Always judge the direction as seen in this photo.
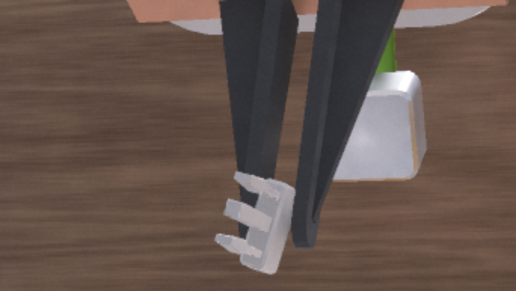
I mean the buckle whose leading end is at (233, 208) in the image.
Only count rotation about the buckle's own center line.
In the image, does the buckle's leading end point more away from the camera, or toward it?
Toward

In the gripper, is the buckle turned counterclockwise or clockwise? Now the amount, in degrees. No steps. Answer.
15° clockwise
